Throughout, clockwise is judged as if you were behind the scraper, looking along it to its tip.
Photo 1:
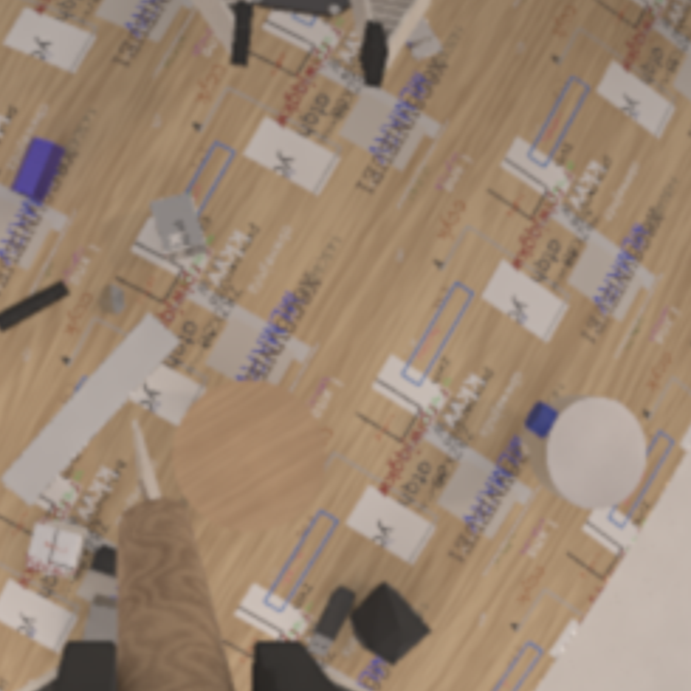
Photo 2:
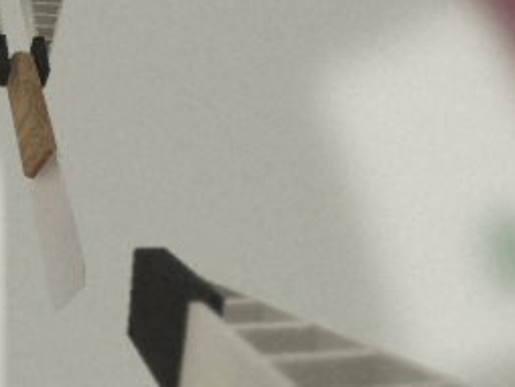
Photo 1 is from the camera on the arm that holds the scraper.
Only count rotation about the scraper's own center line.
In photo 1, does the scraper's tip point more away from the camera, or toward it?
Away
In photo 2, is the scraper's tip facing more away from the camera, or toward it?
Toward
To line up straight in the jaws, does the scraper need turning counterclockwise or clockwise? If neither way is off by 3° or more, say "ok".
Clockwise
